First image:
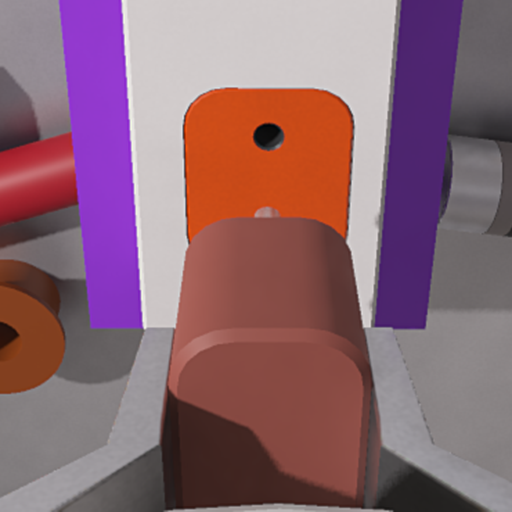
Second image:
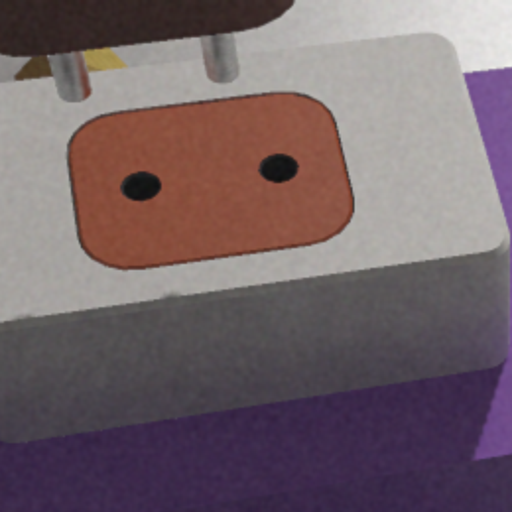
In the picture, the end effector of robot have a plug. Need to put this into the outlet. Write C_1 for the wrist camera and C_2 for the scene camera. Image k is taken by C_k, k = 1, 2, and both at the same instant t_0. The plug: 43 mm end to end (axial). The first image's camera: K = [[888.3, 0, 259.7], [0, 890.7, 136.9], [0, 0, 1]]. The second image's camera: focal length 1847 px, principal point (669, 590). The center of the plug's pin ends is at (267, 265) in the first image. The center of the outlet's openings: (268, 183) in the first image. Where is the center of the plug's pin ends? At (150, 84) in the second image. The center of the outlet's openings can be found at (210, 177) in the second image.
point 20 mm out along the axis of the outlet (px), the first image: (269, 245)
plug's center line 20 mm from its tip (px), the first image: (268, 344)
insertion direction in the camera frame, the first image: [0.00, -0.45, 0.89]
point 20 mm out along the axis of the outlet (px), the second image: (190, 67)
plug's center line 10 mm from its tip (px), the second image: (137, 24)
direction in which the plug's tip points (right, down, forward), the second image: [-0.08, 0.53, 0.85]
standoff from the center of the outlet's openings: 17.8 mm
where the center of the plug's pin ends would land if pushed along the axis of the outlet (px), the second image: (170, 181)
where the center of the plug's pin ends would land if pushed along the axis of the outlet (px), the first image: (266, 209)
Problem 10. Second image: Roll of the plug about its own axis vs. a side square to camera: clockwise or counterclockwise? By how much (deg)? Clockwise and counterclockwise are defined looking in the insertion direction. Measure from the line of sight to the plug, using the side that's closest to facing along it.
1° clockwise
